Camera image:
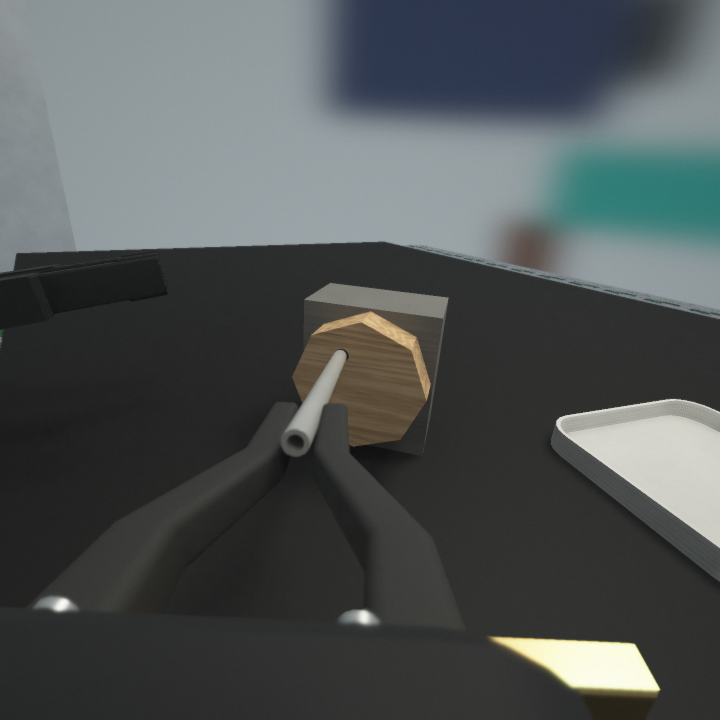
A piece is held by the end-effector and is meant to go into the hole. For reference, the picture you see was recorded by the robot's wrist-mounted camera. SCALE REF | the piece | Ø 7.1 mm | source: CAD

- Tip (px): [340, 356]
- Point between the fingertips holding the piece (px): [310, 418]
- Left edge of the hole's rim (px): [334, 355]
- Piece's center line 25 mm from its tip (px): [335, 364]
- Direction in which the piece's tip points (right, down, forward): [0.03, -0.17, 0.98]
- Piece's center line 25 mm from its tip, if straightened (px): [324, 374]
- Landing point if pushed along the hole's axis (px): [341, 354]
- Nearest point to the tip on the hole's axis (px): [340, 357]
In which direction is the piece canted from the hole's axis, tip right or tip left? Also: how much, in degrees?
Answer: 12 degrees left
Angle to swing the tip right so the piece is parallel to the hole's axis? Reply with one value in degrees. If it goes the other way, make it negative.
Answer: 12
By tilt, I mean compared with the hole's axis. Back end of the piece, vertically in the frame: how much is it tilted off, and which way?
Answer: 13°, up
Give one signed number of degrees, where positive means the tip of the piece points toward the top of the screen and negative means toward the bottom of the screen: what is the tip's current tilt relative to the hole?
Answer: -13
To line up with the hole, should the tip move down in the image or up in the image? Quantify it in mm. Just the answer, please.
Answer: 0.8 mm down
